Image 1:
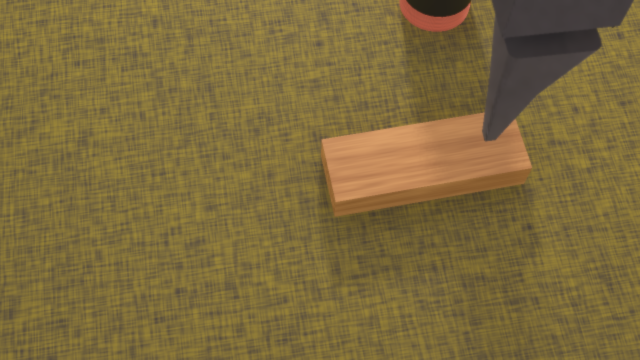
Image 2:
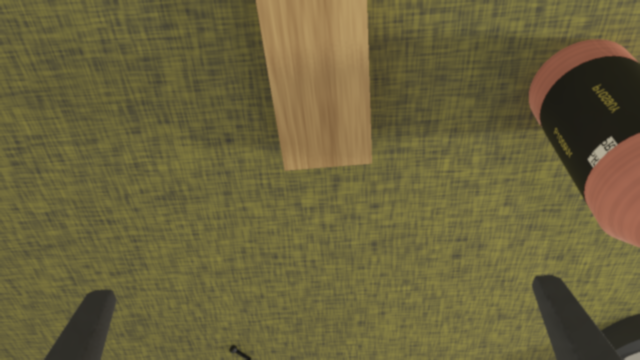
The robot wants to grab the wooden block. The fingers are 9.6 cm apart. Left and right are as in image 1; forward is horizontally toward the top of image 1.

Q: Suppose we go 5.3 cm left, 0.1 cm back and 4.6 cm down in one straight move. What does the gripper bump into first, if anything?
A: Nothing
